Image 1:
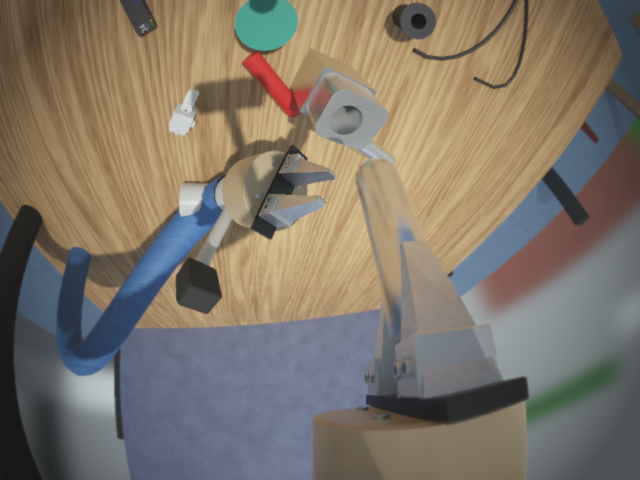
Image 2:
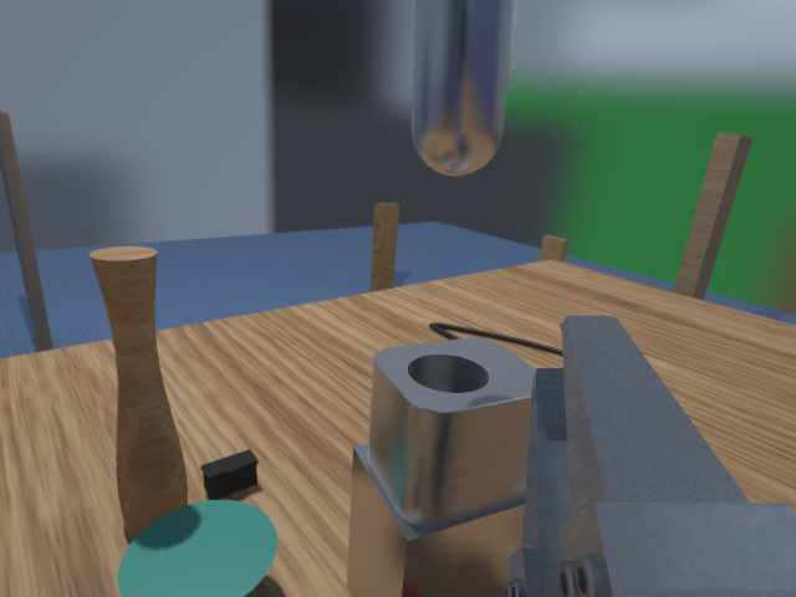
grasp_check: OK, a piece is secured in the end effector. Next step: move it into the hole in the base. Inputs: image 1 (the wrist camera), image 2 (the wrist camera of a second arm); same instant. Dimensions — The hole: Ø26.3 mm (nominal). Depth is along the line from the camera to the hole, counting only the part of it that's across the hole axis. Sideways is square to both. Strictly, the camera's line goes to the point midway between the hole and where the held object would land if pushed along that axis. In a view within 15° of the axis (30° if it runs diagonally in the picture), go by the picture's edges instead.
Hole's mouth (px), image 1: x=346, y=120
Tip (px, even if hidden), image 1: x=372, y=165
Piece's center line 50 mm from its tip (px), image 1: x=396, y=238
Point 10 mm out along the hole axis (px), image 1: x=349, y=127
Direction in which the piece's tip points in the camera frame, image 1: [-0.09, -0.84, 0.54]
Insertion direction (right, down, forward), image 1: [-0.20, -0.81, 0.55]
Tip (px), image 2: x=453, y=174
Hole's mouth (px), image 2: x=448, y=372
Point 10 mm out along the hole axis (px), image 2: x=451, y=343
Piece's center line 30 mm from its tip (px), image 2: x=462, y=53
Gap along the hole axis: 61.2 mm
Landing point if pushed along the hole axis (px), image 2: x=432, y=369
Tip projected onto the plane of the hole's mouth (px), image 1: x=344, y=115

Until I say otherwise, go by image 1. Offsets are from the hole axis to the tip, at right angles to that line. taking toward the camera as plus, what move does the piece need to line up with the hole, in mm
-5.1 mm

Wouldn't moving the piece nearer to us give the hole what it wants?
No

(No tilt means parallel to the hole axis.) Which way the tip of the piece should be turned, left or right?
It should be turned to the left.
